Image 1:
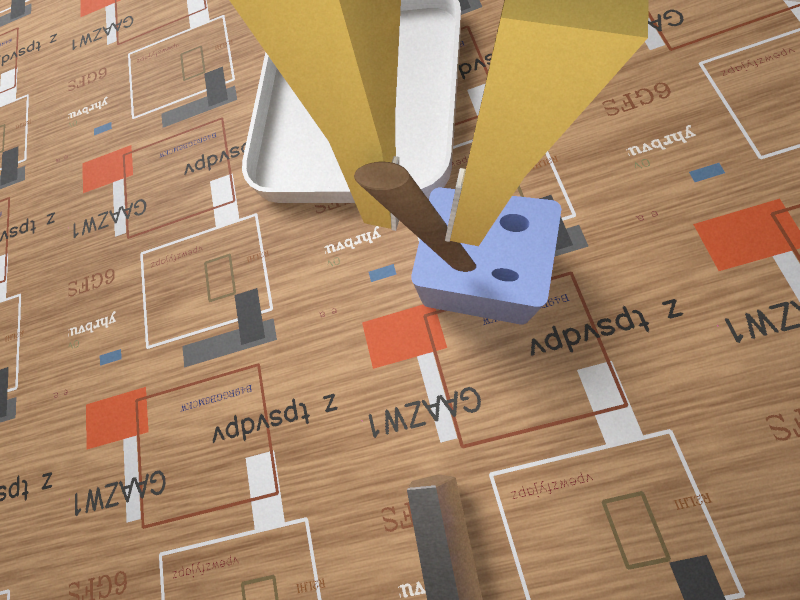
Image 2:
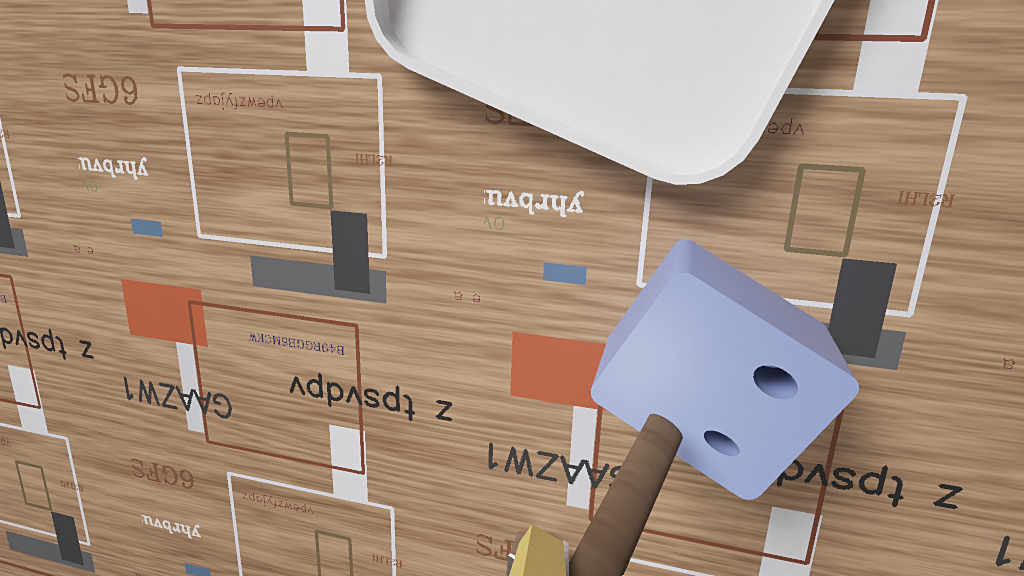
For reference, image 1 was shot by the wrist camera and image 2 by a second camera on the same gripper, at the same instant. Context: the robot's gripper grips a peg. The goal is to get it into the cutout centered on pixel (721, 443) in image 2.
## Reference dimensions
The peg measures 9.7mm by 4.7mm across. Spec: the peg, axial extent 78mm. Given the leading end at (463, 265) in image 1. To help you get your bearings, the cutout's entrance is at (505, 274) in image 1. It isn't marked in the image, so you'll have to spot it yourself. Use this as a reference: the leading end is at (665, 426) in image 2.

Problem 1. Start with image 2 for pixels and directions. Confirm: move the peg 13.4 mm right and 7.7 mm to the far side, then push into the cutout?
Not yet. Tilt the peg's rear end 12.4° right and 3.7° to the near side, pivoting on its leading end. Then make that move, and guide it straight in.
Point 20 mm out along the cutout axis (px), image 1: (512, 255)
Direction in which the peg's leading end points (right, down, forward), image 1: [0.34, 0.09, 0.94]
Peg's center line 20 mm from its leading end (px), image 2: (642, 474)
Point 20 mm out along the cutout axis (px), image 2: (725, 489)
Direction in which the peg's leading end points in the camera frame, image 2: [0.46, -0.35, 0.82]
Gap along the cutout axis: 7.0 mm
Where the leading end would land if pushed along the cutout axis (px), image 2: (666, 413)
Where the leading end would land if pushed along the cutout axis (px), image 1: (463, 271)
